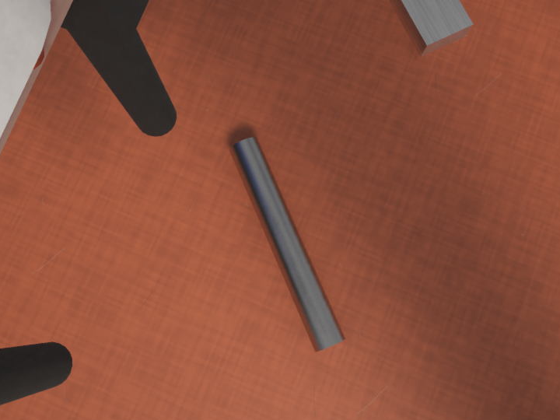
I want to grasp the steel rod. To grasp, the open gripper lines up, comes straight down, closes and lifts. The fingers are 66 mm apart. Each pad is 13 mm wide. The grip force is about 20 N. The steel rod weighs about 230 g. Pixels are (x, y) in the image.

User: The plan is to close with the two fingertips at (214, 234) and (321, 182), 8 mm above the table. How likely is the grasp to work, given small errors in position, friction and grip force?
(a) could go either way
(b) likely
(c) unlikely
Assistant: b
